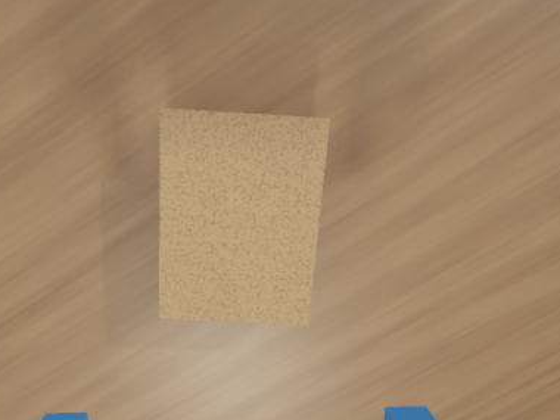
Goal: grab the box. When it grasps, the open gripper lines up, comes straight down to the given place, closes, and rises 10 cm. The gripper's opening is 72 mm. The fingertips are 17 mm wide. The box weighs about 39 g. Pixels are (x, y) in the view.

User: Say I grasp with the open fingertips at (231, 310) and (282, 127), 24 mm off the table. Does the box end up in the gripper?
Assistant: No
